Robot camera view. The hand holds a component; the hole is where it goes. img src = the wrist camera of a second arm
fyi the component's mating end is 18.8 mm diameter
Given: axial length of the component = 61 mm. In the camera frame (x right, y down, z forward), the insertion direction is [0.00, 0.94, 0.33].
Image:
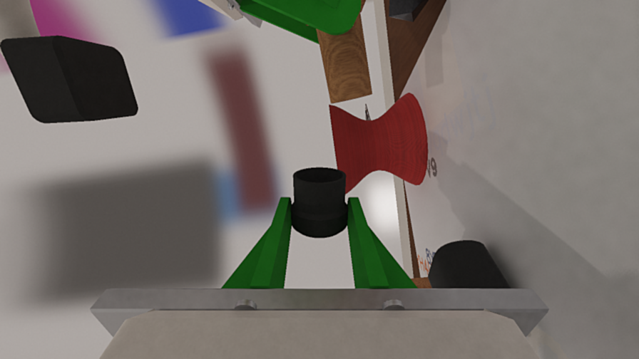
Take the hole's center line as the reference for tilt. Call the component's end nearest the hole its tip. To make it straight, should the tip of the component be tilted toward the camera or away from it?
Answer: The tip should be tilted 3.3° away from the camera.
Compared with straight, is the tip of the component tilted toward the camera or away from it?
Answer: The tip is tilted 3.3° toward the camera.
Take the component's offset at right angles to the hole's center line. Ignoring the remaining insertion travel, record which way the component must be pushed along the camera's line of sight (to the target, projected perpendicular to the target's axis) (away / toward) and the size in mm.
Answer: Toward, 18 mm
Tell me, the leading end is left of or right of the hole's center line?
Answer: right
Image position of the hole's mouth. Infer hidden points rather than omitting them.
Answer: [319, 174]
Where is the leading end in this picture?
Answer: [351, 99]
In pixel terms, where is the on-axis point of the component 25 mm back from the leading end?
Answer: [340, 37]
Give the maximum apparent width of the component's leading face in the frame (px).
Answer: 43 px
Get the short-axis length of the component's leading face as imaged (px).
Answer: 2 px
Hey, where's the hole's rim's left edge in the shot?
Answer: [296, 174]
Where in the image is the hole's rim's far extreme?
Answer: [320, 167]
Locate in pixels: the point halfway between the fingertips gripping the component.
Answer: [351, 28]
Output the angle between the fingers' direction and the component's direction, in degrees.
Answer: 51.5°
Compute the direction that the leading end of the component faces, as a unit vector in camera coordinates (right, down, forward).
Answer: [0.21, 0.94, 0.26]
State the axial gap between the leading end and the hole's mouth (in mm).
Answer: 30 mm
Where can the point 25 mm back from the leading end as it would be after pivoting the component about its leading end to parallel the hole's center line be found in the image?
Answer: [354, 35]
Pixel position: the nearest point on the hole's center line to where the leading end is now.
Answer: [319, 99]
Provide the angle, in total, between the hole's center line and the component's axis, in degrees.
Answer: 12.9°
